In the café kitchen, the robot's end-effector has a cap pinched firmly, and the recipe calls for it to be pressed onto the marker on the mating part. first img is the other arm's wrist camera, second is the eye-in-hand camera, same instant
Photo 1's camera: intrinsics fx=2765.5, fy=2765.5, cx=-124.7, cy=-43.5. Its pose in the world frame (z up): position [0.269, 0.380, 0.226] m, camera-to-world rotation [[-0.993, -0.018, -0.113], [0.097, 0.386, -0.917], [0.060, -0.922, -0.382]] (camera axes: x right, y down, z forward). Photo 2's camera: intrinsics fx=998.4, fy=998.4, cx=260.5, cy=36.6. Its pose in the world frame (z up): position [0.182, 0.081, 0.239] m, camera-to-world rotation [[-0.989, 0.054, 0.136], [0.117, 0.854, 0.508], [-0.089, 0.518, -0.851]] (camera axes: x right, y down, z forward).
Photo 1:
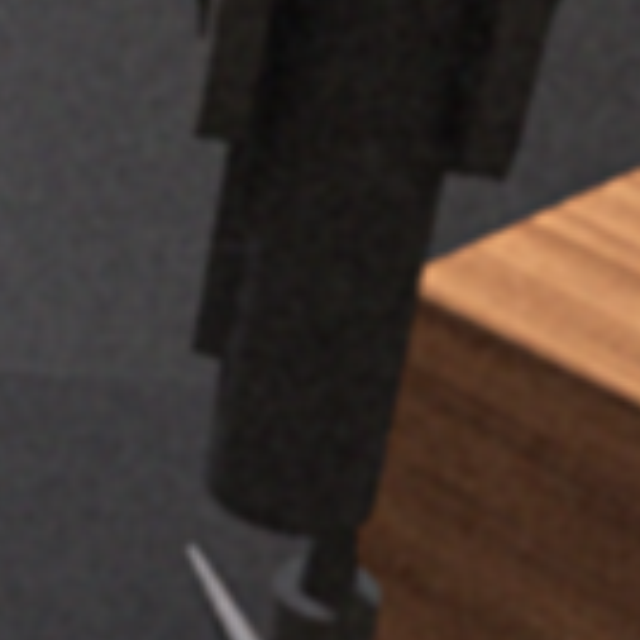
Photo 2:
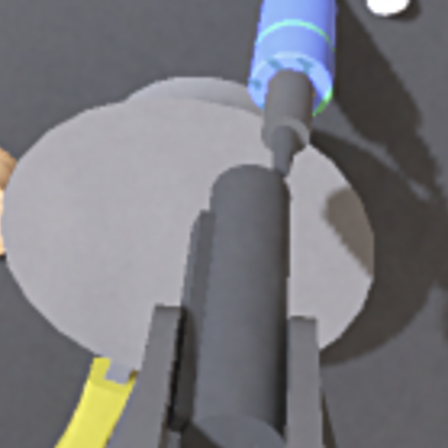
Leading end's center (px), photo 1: (287, 489)
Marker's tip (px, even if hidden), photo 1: (342, 483)
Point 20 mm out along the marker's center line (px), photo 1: (373, 270)
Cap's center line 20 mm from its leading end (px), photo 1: (329, 273)
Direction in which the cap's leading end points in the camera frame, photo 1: [-0.11, 0.92, 0.38]
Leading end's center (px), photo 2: (250, 194)
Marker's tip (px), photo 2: (281, 171)
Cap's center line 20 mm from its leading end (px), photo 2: (244, 276)
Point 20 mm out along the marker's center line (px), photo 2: (272, 251)
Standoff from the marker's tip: 1.7 mm
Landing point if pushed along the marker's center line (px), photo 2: (251, 188)
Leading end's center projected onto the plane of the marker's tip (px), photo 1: (285, 507)

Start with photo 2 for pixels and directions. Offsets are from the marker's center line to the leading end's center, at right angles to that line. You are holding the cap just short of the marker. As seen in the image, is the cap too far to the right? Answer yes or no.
No

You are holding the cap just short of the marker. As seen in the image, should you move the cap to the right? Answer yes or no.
Yes

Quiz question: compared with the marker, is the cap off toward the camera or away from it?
Away from it
